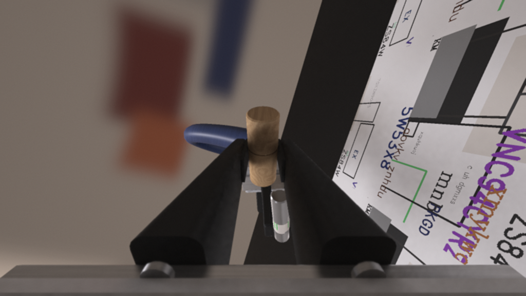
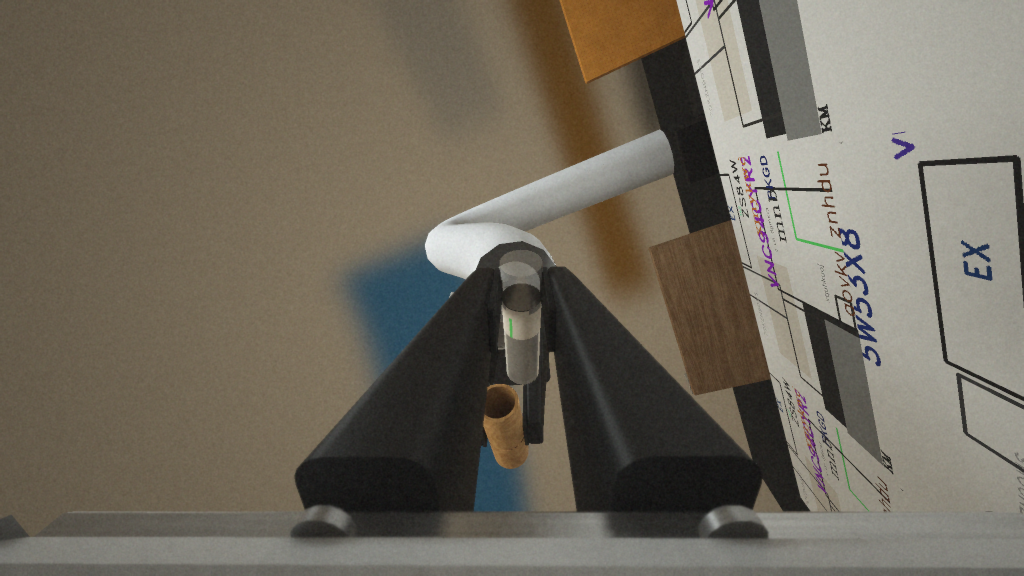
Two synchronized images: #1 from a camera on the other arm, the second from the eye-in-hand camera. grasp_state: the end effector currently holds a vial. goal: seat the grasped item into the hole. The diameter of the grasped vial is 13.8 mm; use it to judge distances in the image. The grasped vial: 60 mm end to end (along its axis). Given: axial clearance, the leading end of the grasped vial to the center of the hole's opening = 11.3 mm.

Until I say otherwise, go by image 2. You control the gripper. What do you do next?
Tilt the vial's rear end 5° to the left, pivoting on its tip. Move the vial 0.0135 m to the left and 0.0044 m toward the viewer. Then push it straight in.
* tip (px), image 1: (279, 194)
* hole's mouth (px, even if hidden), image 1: (263, 177)
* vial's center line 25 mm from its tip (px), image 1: (280, 213)
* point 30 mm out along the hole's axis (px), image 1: (263, 201)
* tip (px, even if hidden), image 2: (522, 371)
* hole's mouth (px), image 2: (497, 401)
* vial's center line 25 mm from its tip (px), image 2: (522, 334)
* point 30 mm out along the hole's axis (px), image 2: (486, 361)
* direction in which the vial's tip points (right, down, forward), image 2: [0.03, 0.74, 0.67]
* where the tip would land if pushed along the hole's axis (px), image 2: (525, 386)
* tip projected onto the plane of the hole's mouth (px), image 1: (280, 184)
